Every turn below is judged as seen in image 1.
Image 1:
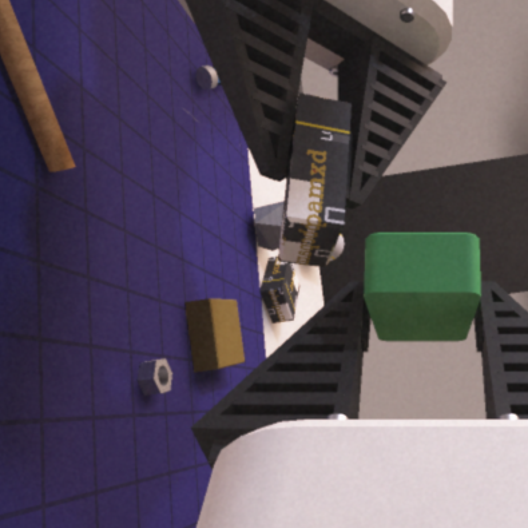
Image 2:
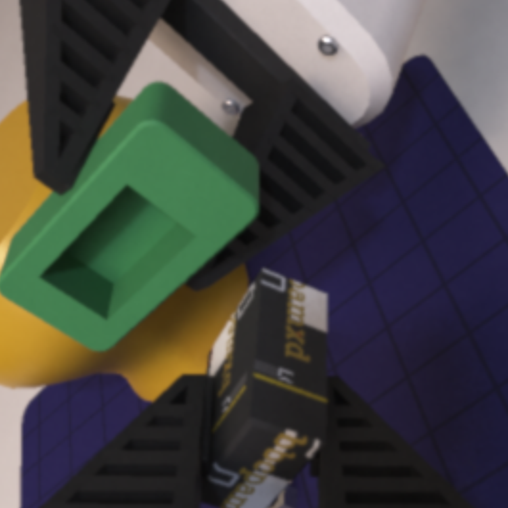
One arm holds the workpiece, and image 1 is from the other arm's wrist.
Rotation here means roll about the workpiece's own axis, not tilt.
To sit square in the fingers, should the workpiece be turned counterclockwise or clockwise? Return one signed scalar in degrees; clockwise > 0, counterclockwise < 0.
25
